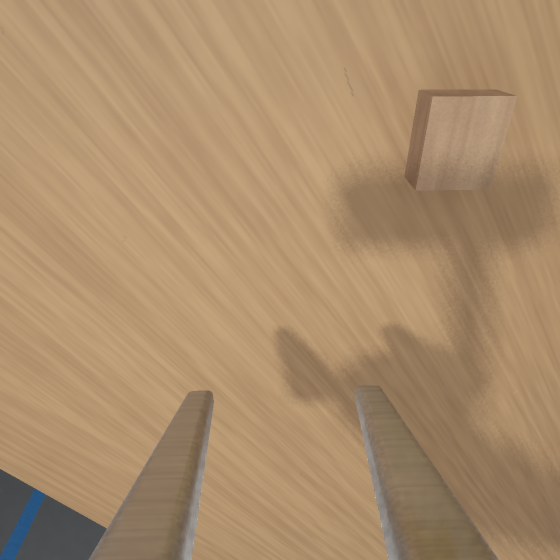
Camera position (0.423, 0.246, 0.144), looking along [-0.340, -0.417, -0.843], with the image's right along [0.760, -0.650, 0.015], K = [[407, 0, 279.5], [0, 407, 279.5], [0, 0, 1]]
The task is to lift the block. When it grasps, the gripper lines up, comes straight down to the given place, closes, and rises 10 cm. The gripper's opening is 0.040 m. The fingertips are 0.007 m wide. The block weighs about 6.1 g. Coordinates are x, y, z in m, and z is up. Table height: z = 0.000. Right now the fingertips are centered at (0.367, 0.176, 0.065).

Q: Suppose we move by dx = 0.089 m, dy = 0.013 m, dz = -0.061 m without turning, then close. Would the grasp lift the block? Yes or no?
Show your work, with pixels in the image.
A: Open fingertips: (401, 101) and (526, 97)
Their height above the table: 0.004 m
Way in: clear.
The fingers overlap it by 0.010 m from their tips.
Width at the pads: 0.024 m
Once gripped, the pads press on it head-on.
Weight: about 6.1 g
Center of mass: (455, 140), 0.013 m horizontally from the middle of where it's gripped
The pads can hold that.
Answer: Yes

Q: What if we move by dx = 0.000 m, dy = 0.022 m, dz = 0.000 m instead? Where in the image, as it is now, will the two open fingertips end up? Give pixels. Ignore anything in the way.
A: (152, 353) and (306, 349)

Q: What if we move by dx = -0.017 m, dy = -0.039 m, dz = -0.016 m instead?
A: (262, 440) and (371, 436)

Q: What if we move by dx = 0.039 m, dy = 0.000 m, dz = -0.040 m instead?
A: (310, 250) and (431, 246)

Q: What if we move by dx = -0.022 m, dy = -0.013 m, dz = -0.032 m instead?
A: (207, 377) and (313, 374)

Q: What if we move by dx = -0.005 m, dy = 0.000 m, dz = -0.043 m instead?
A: (218, 312) and (325, 309)
